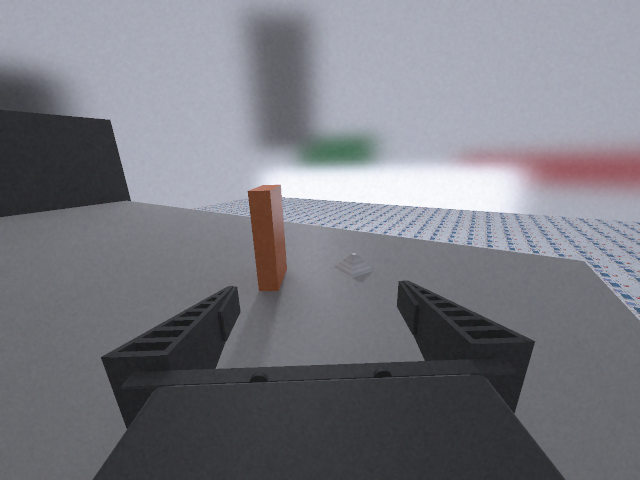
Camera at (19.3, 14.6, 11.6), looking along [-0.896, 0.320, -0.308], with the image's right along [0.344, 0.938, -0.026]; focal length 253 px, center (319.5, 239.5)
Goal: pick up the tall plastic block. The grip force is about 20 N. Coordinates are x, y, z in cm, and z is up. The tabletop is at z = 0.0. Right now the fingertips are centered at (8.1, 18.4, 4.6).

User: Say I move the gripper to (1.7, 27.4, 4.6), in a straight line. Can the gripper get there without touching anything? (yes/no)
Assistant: yes
